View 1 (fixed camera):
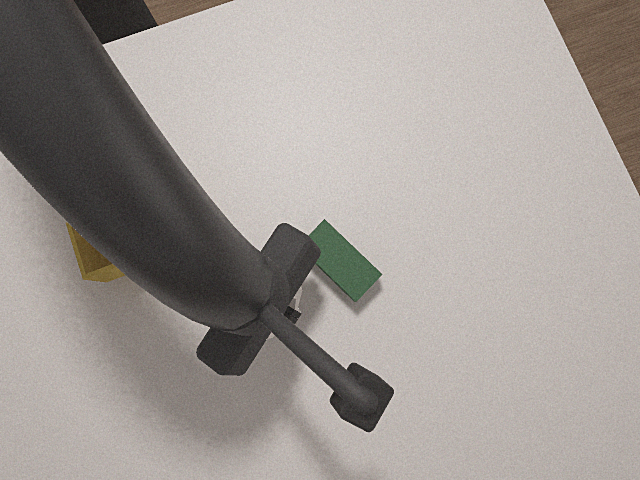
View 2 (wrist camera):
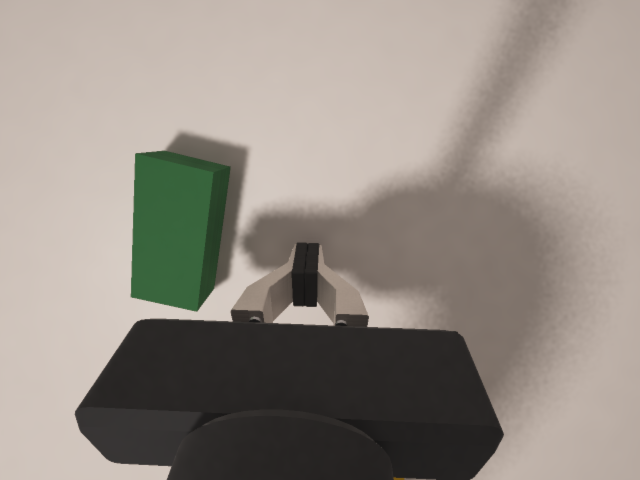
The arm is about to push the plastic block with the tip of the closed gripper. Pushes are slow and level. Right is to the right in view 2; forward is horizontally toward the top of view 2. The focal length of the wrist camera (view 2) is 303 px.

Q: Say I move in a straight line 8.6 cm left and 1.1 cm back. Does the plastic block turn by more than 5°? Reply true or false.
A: true
